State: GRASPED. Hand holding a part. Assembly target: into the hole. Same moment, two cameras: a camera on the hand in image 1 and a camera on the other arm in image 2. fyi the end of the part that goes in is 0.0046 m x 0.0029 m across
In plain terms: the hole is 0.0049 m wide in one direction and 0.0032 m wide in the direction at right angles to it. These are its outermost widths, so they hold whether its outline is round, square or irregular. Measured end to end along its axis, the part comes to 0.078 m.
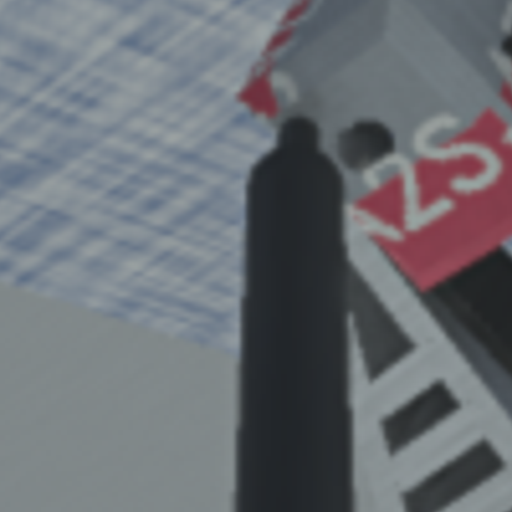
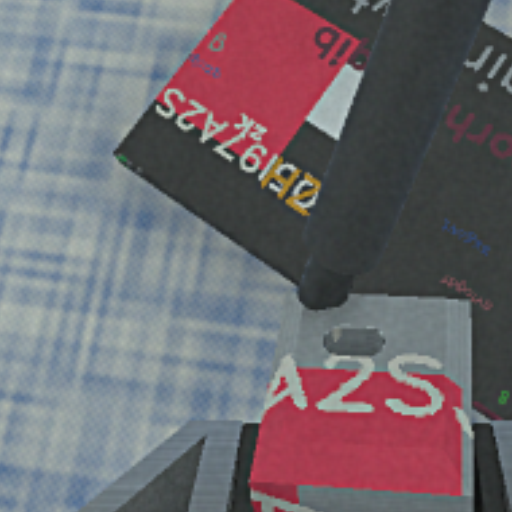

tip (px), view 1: x=295, y=143
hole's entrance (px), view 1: x=363, y=145
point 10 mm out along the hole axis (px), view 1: x=322, y=230
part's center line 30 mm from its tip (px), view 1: x=294, y=386
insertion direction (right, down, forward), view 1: [0.34, -0.45, 0.83]
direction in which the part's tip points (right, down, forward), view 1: [0.05, -0.33, 0.94]
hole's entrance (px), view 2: x=353, y=340
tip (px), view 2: x=321, y=295
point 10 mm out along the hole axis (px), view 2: x=349, y=243
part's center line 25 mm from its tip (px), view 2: x=412, y=70
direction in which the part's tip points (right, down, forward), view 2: [-0.25, 0.80, 0.55]
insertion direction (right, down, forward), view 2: [0.05, 0.89, 0.45]
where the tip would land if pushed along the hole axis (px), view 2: x=322, y=310
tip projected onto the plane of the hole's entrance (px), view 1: x=302, y=131
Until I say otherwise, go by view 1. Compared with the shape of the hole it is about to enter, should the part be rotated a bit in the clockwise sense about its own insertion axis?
Yes
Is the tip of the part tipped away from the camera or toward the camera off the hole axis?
away
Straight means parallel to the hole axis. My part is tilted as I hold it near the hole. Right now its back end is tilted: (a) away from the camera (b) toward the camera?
b
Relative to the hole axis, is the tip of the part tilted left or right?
left
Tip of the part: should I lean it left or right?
Right.
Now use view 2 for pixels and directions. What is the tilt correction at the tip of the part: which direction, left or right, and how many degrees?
Right, 17°
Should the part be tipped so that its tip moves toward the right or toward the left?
Its tip should move toward the right.
